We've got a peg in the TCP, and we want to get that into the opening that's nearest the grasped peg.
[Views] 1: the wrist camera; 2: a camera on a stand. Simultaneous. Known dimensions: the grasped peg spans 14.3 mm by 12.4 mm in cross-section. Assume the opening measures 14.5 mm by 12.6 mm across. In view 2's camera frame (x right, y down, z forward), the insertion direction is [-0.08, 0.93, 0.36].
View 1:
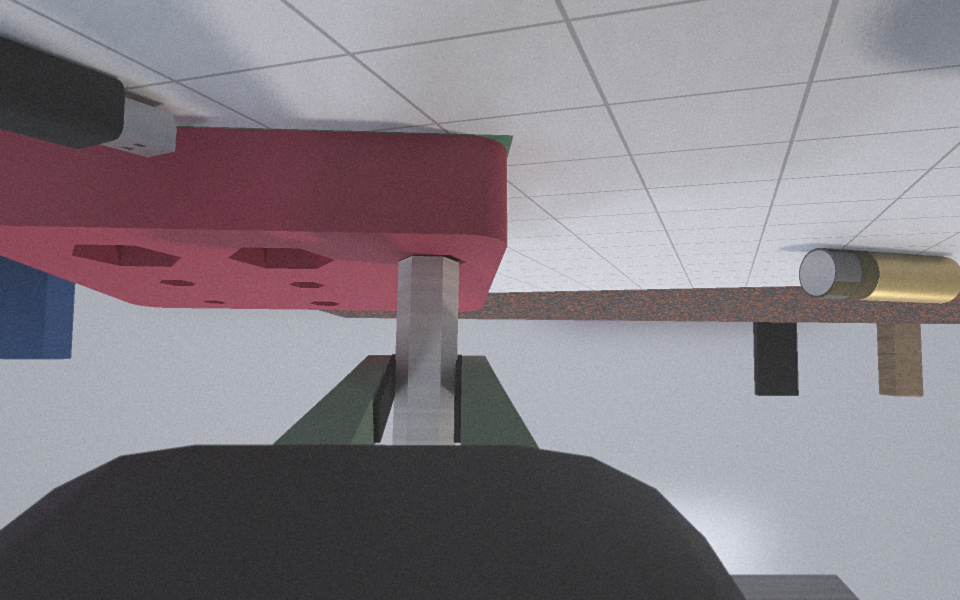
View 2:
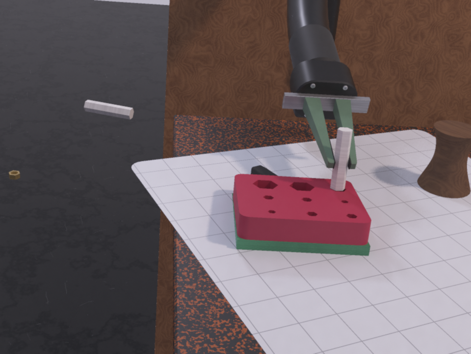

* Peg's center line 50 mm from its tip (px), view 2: (343, 138)
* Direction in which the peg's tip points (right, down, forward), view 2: [-0.07, 0.93, 0.36]
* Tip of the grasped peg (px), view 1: (428, 262)
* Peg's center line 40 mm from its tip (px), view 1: (424, 434)
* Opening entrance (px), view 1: (432, 261)

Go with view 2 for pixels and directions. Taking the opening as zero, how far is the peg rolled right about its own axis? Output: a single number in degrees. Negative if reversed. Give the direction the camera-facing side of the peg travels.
2

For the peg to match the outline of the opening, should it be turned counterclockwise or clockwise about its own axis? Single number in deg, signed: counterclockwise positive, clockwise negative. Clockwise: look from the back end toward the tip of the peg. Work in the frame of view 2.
-2
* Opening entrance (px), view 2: (338, 188)
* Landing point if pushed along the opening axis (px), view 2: (337, 188)
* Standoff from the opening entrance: 0.2 mm
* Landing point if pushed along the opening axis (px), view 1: (428, 261)
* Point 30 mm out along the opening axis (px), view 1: (430, 389)
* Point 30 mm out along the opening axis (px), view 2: (342, 159)

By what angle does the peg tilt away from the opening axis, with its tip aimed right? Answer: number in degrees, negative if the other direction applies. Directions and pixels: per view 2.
1

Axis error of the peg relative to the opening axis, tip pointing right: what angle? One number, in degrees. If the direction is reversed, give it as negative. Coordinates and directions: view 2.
1
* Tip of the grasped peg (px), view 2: (337, 188)
